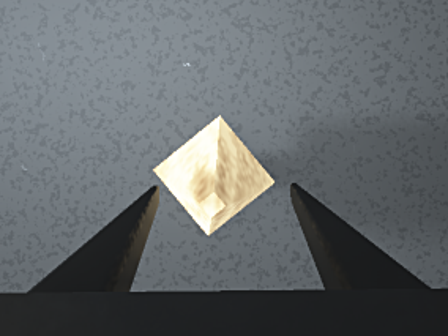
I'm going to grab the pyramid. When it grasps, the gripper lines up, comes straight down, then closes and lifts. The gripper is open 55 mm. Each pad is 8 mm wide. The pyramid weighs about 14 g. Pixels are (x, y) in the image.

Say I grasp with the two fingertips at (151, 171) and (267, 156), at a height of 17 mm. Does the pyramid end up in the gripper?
No
